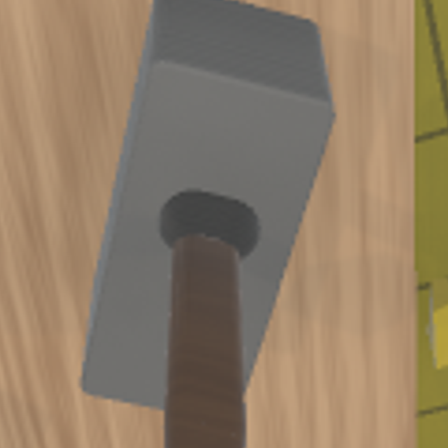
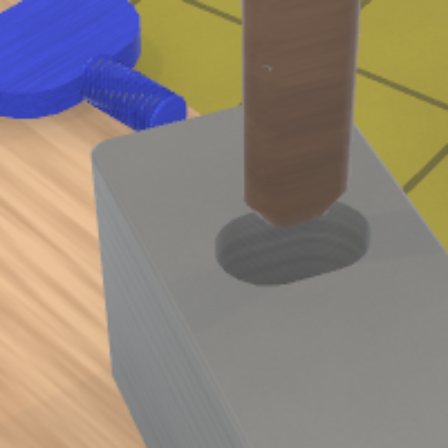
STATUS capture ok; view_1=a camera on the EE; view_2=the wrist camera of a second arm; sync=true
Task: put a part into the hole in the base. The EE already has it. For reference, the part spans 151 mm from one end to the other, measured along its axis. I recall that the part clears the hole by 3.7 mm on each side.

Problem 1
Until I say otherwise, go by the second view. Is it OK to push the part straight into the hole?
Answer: Yes. It's lined up and straight, so slide it straight in.
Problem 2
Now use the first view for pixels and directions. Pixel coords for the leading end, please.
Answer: [206, 246]
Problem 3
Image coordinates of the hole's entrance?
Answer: [209, 227]
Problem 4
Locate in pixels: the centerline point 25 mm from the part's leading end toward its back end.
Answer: [205, 312]
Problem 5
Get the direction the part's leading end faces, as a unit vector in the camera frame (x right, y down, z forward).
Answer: [0.00, -0.67, 0.74]
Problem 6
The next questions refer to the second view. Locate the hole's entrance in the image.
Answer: [293, 241]
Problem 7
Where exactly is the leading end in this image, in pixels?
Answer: [295, 211]
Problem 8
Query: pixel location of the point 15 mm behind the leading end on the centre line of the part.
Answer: [298, 116]
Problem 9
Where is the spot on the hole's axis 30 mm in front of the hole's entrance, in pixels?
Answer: [298, 46]
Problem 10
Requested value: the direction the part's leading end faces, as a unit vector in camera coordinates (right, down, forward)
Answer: [0.03, 0.61, 0.79]
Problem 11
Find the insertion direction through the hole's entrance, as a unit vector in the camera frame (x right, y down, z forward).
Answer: [0.03, 0.62, 0.79]
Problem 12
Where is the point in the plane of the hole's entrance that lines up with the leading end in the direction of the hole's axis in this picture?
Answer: [294, 247]
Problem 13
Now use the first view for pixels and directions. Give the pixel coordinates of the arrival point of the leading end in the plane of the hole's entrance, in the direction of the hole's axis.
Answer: [206, 232]
